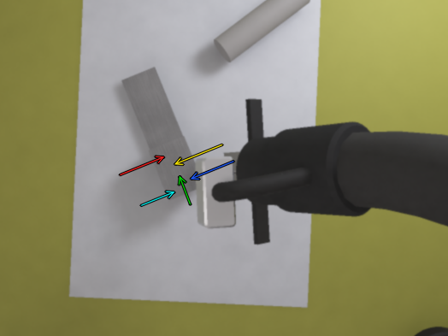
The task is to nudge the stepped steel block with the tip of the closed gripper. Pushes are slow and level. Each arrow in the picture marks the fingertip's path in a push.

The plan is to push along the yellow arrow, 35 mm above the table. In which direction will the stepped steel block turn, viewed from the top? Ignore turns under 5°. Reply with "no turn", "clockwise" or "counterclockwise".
clockwise
